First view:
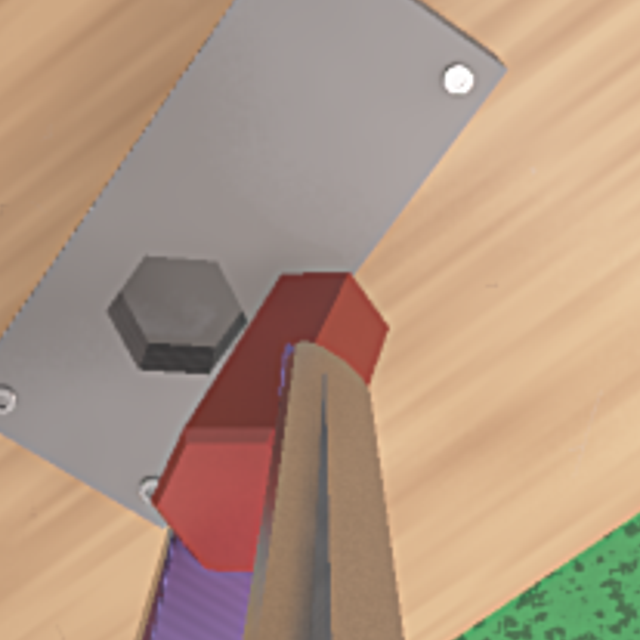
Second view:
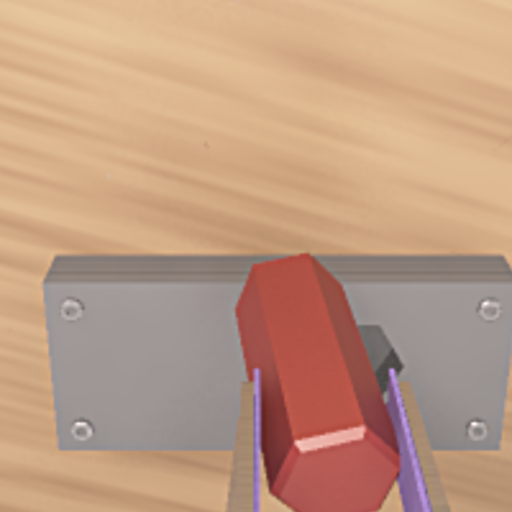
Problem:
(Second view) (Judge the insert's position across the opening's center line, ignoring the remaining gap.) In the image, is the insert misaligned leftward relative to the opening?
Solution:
Yes
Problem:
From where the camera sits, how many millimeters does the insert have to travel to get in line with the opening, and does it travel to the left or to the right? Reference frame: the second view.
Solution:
10.4 mm, to the right
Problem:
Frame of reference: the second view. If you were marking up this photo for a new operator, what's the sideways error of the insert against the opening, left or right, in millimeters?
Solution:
Left, 10.4 mm
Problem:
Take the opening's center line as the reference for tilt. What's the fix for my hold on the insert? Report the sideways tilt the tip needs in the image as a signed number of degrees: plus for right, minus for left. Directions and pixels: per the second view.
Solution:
6°
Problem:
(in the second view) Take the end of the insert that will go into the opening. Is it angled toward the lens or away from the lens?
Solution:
Toward the lens
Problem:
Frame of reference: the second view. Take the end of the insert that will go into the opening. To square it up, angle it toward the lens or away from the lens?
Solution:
Away from the lens
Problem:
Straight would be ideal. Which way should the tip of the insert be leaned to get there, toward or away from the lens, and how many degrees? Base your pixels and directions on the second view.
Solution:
Away from the lens, 10°
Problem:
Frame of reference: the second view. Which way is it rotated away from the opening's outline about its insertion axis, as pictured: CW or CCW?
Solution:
CCW
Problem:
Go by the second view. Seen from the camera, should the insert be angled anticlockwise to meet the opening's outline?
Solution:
No
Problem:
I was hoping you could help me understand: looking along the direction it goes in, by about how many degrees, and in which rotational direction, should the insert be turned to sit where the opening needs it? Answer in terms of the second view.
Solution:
11° clockwise
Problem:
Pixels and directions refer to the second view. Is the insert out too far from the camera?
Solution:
No
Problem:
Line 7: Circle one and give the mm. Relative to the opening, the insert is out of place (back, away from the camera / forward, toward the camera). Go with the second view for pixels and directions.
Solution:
Forward, toward the camera, 20.2 mm
